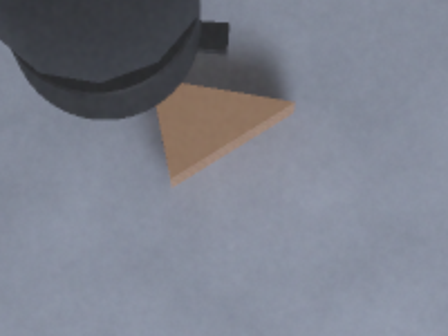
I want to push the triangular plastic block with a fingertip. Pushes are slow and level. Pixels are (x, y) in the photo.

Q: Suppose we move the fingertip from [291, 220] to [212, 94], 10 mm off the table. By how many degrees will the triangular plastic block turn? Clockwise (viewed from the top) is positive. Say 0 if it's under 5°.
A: -56
